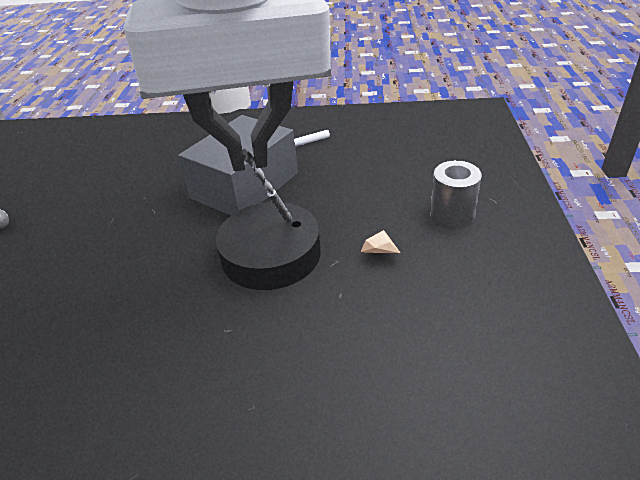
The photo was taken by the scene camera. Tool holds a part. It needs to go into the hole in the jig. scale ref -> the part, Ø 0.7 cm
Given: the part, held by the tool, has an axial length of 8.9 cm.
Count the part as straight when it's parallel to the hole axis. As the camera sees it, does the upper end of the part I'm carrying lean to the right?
No

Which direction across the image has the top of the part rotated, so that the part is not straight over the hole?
Left

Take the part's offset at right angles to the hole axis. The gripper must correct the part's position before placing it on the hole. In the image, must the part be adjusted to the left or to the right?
To the right

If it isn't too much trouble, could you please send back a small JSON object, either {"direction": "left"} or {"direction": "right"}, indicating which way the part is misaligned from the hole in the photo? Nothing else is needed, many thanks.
{"direction": "left"}

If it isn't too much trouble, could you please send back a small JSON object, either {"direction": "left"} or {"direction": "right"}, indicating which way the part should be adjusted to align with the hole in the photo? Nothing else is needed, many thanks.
{"direction": "right"}

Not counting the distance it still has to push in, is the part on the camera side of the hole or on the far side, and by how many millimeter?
On the far side, 3.6 mm.

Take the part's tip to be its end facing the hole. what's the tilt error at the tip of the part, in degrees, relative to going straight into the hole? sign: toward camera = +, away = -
-14°

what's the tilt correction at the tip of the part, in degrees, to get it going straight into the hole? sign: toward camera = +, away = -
+14°

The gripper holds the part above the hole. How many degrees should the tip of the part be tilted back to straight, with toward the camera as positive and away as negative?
+14°
